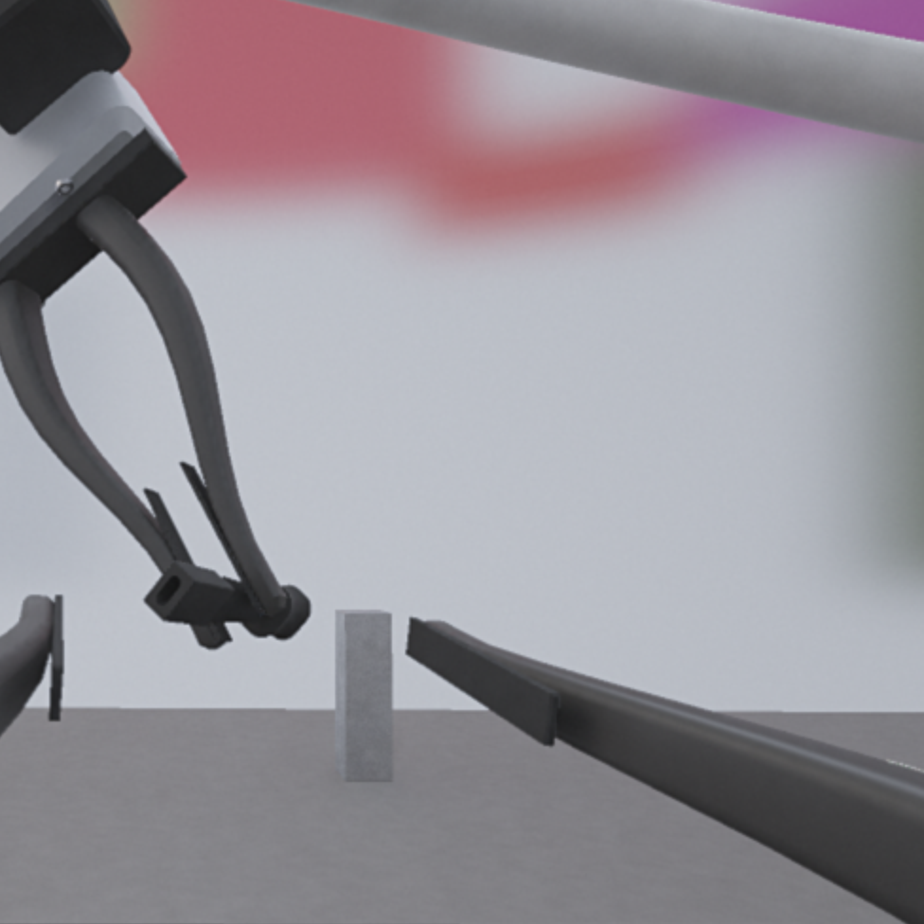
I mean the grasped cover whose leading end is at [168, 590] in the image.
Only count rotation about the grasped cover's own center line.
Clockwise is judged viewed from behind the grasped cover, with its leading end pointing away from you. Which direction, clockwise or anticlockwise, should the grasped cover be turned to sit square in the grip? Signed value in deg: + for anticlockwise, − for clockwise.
18
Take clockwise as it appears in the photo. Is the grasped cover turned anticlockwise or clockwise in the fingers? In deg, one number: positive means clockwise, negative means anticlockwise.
-18
